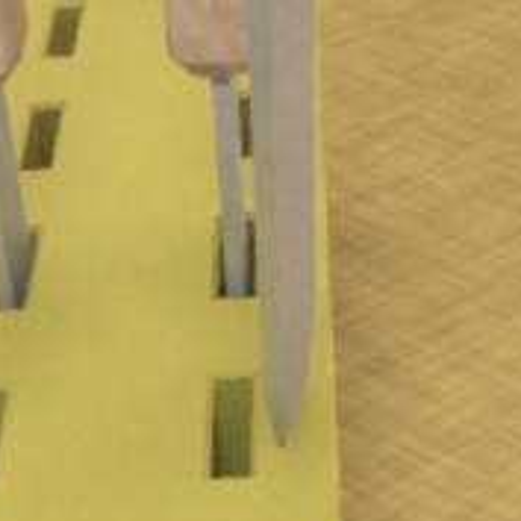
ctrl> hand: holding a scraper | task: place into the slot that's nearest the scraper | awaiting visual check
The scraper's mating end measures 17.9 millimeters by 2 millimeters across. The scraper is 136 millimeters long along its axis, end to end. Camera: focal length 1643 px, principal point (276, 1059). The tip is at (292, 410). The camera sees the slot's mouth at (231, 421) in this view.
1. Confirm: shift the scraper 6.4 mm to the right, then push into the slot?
No. That move goes the wrong way. Tilt the scraper's rear end 5° away from the viewer, pivoting on its tip. Roll it 11° anticlockwise, as seen from its rear end. Move the scraper 6.4 mm to the left. Then push it straight in.
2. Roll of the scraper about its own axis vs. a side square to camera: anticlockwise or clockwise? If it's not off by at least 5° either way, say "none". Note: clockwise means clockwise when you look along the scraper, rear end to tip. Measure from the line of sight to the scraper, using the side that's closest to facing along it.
Clockwise
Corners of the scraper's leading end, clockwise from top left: (299, 374), (308, 375), (286, 447), (276, 446)
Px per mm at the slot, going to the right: 9.6
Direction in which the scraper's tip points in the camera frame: [0.03, 0.56, 0.83]
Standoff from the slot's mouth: 0.7 mm
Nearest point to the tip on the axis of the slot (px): (231, 415)
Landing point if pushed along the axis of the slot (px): (293, 416)
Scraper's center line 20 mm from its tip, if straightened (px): (282, 211)
